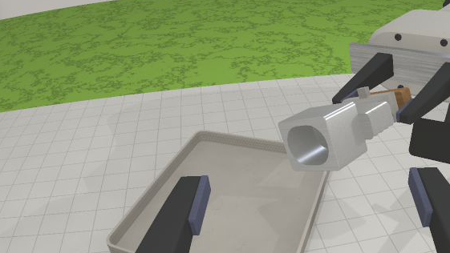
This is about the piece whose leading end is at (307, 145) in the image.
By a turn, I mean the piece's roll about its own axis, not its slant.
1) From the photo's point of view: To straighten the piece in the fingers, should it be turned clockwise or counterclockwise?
Clockwise
